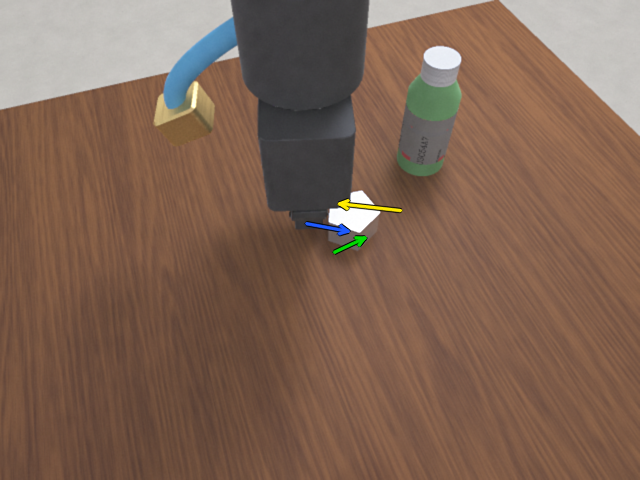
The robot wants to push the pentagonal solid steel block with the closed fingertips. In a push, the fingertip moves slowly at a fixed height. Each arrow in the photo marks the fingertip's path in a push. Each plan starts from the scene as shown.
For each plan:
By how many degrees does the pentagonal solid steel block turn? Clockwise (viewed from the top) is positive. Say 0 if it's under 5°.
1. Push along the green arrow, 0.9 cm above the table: -27
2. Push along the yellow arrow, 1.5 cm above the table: -33
